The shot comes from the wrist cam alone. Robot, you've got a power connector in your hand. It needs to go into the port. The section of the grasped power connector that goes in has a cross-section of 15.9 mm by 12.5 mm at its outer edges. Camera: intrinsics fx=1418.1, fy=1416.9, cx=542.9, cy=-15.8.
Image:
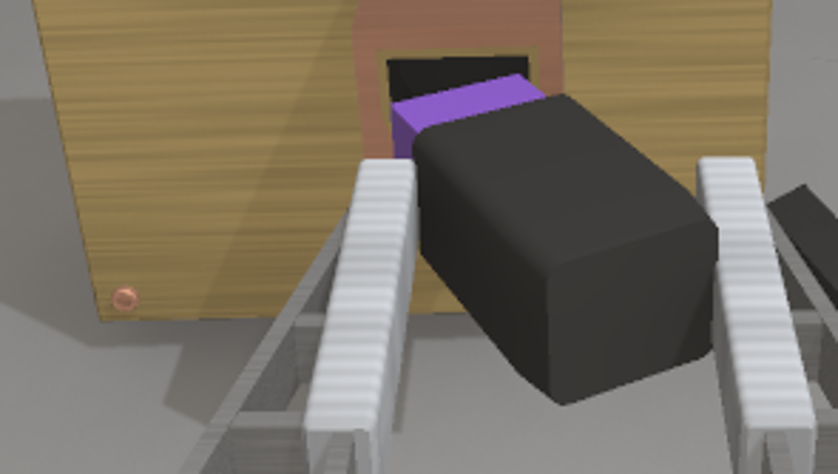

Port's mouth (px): (460, 105)
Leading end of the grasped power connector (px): (457, 137)
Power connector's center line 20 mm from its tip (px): (535, 214)
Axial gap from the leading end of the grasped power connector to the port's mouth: 7 mm
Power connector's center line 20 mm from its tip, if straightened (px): (446, 241)
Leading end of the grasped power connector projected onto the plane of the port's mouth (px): (460, 108)

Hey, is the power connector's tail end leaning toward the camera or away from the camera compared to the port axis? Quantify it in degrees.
9 deg toward

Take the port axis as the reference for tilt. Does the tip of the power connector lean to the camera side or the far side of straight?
It leans to the far side, by 9°.

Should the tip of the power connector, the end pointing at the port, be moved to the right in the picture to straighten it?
Yes

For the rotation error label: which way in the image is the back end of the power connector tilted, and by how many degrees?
Right, 26°

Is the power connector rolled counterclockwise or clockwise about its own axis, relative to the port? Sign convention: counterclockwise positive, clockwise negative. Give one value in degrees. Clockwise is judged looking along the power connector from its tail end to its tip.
-1
